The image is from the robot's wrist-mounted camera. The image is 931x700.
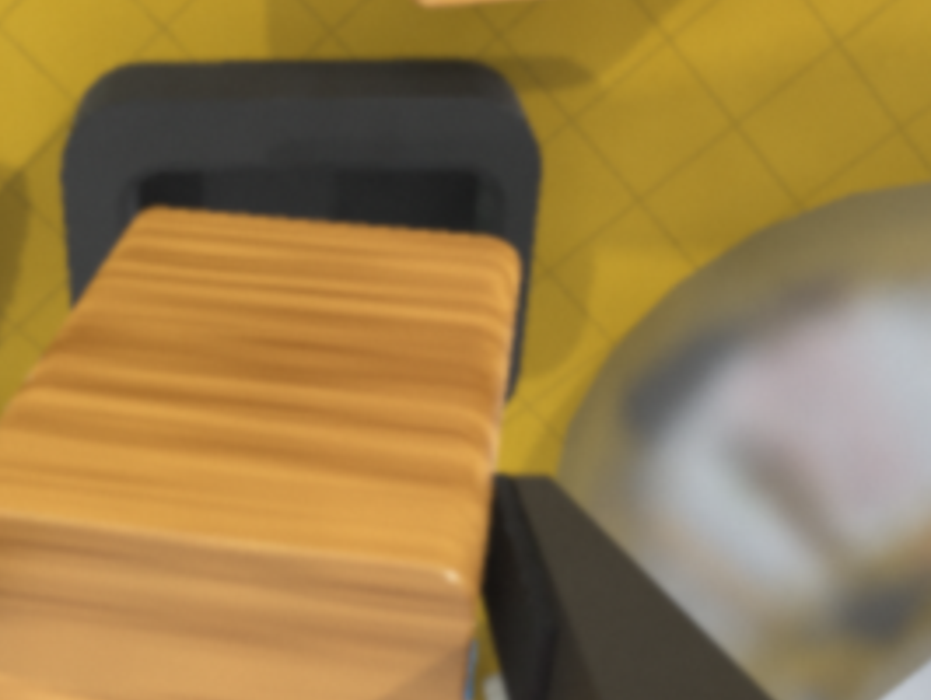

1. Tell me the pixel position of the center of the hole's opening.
[309, 261]
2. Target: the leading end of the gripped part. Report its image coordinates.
[318, 307]
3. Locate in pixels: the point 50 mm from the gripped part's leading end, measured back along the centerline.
[244, 504]
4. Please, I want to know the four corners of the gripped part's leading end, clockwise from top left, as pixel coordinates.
[132, 208], [520, 241], [499, 405], [138, 366]
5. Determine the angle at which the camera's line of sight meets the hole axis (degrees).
23.8°
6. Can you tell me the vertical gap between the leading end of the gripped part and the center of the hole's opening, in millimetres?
30.3 mm
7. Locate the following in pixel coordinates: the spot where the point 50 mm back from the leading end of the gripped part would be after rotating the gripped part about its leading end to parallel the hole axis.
[330, 506]
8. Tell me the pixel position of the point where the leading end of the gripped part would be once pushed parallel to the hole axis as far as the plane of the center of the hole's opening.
[312, 222]
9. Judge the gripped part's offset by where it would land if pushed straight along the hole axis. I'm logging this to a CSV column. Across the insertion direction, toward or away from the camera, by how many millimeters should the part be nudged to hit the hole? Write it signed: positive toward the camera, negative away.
-6.4
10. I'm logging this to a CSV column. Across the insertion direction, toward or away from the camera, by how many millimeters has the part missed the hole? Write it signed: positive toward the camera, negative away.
6.4
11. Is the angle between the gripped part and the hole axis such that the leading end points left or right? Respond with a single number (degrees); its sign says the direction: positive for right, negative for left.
11.0
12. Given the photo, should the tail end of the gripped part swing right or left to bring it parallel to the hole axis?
right
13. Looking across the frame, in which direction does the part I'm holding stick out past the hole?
To the right.
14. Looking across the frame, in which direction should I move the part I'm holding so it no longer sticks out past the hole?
To the left.
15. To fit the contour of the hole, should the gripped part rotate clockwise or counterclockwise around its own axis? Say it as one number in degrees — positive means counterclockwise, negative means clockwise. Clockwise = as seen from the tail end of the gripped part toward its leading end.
1.1
